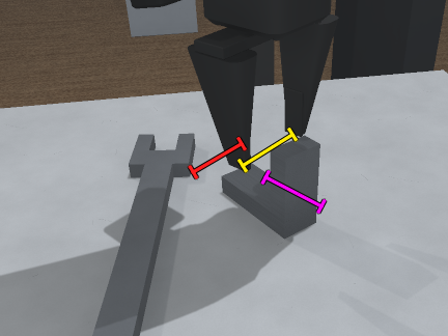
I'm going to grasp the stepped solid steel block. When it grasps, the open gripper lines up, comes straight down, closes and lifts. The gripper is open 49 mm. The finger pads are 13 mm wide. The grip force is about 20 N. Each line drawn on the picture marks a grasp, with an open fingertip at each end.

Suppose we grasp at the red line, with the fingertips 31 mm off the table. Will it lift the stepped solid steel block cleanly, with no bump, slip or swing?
No
